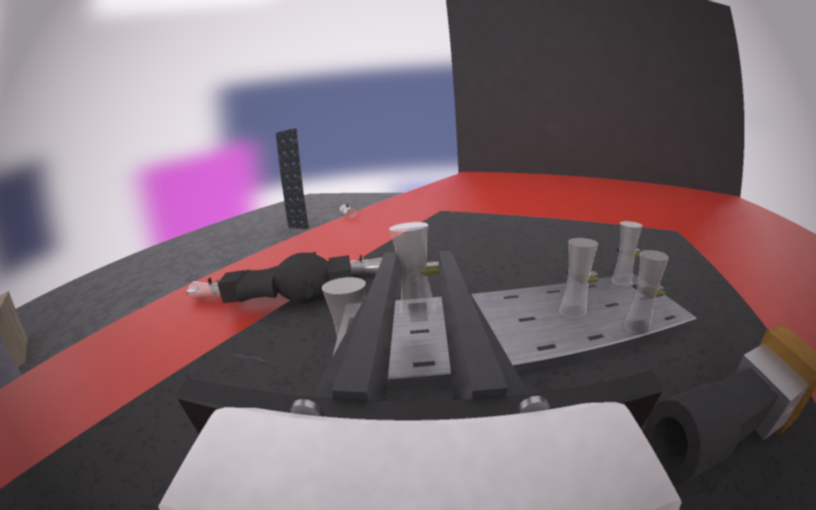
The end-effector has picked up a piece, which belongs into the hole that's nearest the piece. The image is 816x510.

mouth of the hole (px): (419, 331)
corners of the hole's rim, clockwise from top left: (409, 330), (428, 328), (429, 332), (410, 334)
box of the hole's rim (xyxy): [409, 328, 429, 334]
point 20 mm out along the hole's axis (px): (417, 293)
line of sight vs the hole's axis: 55.8 degrees
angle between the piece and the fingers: 91.2 degrees
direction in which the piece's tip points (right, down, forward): [0.11, 0.94, 0.32]
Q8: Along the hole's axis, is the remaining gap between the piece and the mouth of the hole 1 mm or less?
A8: no
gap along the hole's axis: 7.4 mm
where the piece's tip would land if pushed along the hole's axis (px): (420, 334)
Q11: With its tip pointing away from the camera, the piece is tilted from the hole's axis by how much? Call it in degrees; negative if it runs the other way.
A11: -0.8
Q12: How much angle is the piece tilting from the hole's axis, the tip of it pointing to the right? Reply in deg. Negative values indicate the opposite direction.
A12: 2.6
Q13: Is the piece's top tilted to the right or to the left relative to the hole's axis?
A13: left
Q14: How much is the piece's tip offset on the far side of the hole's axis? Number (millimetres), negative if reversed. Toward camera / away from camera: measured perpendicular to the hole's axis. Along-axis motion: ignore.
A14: -2.4
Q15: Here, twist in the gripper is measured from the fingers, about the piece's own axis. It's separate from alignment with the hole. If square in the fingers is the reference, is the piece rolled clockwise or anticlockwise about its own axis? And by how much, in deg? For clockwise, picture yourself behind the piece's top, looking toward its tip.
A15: clockwise, 0.1 degrees
